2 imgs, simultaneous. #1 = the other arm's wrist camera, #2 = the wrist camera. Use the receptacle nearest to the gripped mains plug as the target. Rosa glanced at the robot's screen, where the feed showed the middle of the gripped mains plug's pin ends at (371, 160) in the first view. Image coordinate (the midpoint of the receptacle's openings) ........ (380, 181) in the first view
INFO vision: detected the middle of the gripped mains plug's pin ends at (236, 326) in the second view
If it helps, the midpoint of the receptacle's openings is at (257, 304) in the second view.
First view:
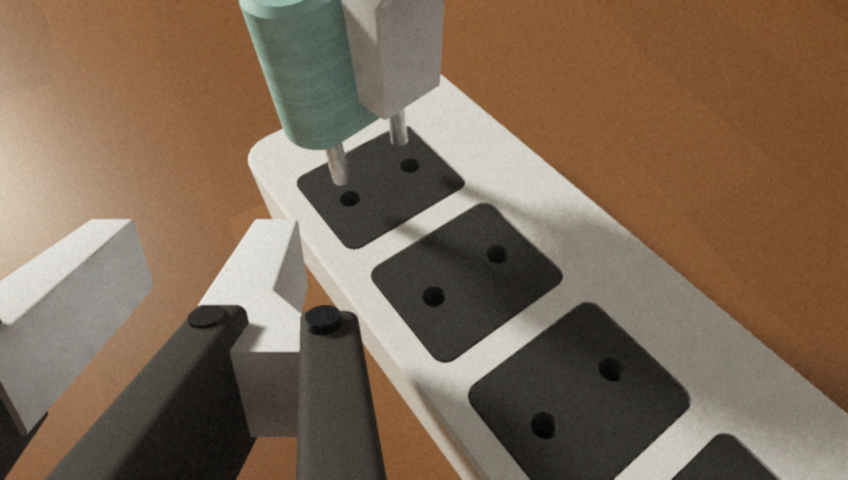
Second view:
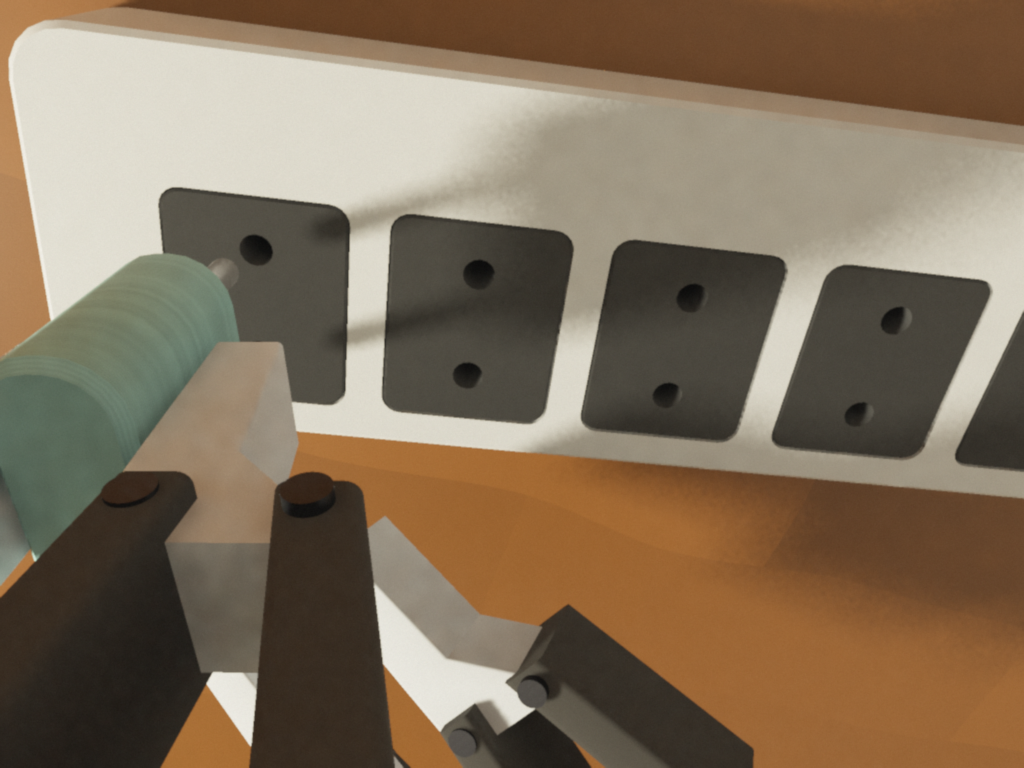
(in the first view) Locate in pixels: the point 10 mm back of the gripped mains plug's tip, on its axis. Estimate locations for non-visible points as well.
(366, 129)
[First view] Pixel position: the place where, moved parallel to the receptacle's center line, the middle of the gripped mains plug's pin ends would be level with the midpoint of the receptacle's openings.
(374, 179)
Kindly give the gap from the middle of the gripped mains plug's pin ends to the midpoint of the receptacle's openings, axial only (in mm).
7.2
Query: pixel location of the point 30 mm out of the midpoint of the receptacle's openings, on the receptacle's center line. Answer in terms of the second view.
(200, 395)
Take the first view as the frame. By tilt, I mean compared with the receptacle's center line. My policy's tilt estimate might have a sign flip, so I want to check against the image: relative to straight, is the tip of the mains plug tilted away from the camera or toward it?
The tip is tilted toward the camera.
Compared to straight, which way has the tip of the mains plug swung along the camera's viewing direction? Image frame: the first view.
Toward the camera
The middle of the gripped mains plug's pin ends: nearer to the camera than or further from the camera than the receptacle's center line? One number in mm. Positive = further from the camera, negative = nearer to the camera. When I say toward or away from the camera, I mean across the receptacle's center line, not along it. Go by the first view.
+0.9
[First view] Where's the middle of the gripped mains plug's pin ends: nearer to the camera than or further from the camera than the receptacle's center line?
further
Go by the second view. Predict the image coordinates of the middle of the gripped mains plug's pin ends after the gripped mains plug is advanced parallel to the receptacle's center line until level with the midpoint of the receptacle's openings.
(248, 308)
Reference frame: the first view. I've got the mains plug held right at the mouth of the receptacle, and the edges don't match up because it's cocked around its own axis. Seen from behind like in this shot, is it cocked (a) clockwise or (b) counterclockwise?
b
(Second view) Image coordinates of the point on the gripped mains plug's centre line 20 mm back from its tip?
(186, 388)
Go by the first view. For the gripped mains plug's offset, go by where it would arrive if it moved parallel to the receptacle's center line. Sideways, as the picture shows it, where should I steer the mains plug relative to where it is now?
Further right
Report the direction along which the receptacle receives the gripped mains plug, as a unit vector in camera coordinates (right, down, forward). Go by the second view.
[-0.02, -0.49, 0.87]
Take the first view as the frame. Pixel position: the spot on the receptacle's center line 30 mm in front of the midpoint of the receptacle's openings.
(367, 89)
